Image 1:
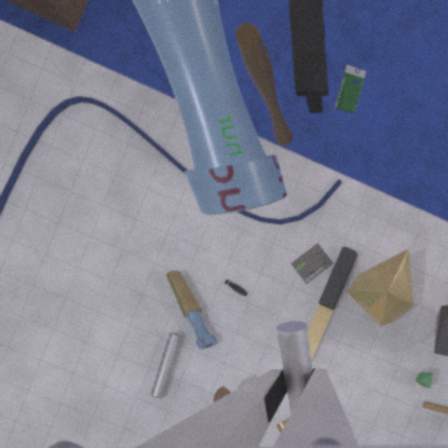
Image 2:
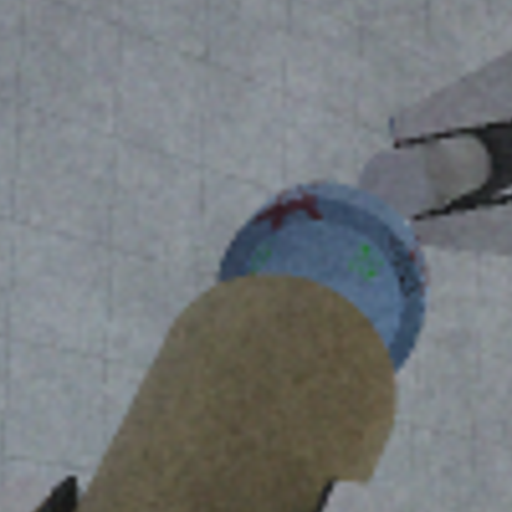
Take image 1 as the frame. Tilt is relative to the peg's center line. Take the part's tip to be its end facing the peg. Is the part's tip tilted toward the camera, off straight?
No.
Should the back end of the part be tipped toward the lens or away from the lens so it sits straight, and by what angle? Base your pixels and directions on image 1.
Away from the lens, 3°
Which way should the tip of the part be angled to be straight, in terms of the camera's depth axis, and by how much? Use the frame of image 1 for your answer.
Toward the camera, 3°
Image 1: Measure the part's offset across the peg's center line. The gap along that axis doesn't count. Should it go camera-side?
Yes.
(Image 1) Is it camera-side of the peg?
No.
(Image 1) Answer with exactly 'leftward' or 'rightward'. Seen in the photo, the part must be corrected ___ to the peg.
rightward
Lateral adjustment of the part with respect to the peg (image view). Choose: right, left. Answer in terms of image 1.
Right
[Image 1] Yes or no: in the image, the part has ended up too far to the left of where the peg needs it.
Yes
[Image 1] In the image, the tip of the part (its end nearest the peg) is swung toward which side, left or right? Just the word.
right
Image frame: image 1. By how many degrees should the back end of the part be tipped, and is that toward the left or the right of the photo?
9°, toward the right.
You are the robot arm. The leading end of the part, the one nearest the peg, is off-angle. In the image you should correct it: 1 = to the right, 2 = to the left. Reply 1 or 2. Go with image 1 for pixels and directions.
2
